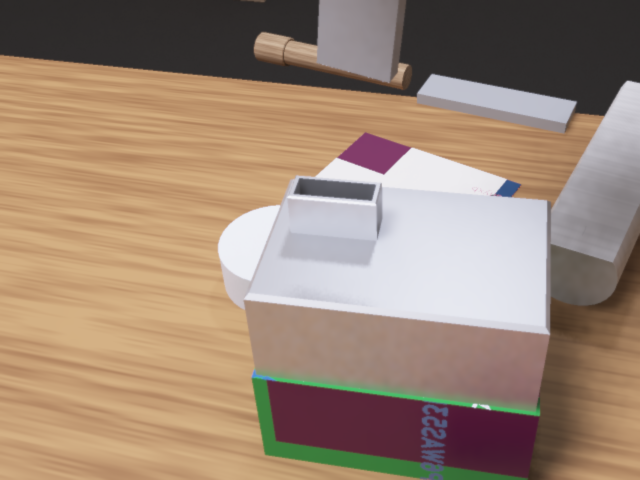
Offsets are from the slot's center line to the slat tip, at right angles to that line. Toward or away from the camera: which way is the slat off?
Away from the camera
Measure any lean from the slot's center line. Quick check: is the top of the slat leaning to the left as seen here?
No.
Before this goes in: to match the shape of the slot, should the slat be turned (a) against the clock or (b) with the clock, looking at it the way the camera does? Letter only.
a
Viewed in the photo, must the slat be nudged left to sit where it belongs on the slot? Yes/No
Yes
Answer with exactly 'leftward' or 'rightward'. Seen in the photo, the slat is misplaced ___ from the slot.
rightward
